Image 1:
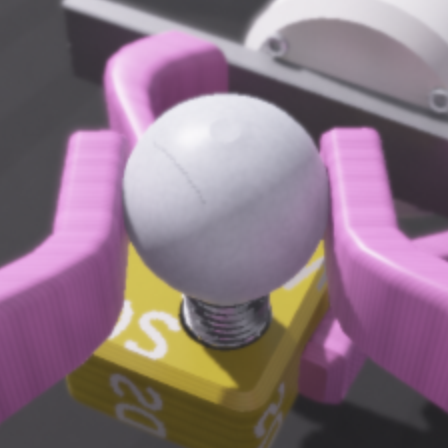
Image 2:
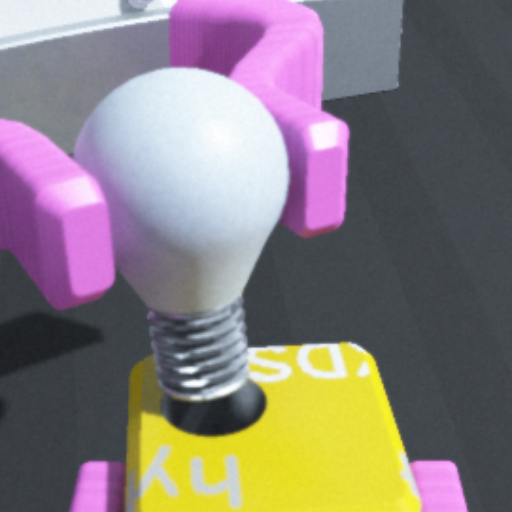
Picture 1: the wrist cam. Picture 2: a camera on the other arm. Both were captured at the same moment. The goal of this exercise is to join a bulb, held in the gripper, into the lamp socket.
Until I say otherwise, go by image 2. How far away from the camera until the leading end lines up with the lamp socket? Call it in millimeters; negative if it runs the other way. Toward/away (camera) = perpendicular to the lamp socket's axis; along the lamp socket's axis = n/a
-2

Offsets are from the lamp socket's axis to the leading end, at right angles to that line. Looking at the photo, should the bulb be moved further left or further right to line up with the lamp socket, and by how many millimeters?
Further right, 1 mm

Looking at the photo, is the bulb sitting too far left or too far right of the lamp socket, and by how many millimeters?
Too far left, 1 mm

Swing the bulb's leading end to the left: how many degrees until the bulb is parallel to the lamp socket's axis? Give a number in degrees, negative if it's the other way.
4

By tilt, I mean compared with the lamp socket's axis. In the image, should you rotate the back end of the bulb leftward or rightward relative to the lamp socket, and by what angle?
Rightward, 4°

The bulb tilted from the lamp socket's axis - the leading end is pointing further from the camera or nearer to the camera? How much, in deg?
nearer, 7°

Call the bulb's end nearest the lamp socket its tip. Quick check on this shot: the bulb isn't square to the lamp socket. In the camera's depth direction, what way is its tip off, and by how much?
Toward the camera, 7°

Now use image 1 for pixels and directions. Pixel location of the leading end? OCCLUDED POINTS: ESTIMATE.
[226, 312]

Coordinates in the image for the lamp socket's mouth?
[225, 312]

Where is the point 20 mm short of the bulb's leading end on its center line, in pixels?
[226, 231]

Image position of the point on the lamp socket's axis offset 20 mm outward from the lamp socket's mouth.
[224, 216]

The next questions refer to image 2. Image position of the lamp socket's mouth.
[213, 402]

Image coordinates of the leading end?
[204, 379]

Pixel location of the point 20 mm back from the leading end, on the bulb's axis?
[185, 229]

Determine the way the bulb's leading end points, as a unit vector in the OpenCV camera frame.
[0.06, 0.82, 0.57]

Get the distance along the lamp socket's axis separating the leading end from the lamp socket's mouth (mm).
3 mm

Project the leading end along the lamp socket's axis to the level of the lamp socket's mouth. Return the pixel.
[204, 394]

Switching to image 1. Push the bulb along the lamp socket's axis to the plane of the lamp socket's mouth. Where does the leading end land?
[227, 323]

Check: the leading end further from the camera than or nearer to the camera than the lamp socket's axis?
nearer
